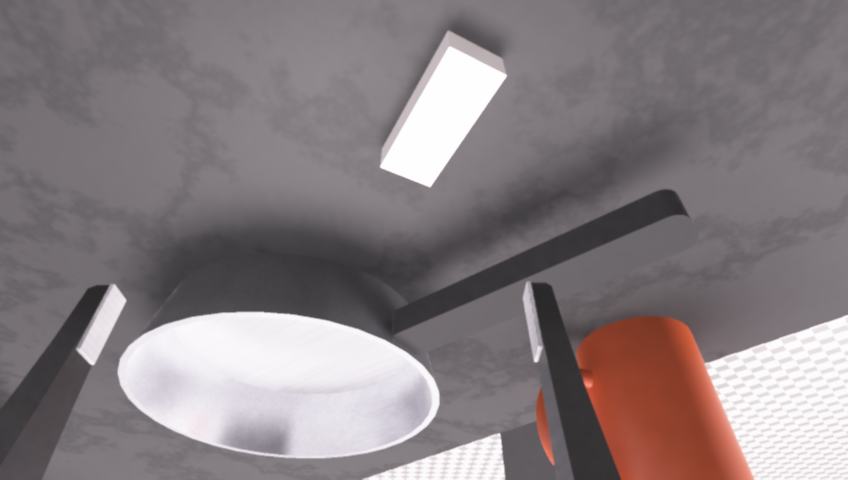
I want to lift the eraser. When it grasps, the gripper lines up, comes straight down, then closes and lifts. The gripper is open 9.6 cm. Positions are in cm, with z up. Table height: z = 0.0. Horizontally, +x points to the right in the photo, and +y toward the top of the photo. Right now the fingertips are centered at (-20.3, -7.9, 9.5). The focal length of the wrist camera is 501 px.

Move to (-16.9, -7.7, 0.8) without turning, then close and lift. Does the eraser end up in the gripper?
Yes

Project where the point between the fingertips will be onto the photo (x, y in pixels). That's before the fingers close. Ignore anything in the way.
(452, 91)

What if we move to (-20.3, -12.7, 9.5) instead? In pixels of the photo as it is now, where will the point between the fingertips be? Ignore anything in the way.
(345, 385)

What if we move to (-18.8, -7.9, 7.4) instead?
(389, 229)
